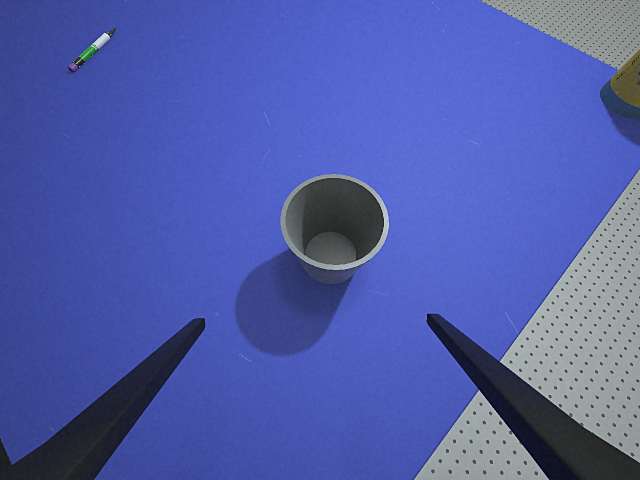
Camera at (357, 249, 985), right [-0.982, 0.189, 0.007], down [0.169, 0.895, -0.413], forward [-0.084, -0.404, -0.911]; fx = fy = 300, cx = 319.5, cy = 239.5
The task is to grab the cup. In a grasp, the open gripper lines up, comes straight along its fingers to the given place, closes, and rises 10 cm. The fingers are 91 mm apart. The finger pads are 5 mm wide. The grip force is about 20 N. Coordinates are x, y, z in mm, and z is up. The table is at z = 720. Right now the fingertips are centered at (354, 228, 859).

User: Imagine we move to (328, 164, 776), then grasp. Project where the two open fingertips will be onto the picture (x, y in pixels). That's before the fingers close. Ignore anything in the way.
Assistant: (273, 248) and (394, 246)

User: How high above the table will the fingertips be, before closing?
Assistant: 56 mm

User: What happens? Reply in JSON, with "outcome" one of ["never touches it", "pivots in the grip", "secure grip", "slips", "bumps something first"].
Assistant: {"outcome": "secure grip"}
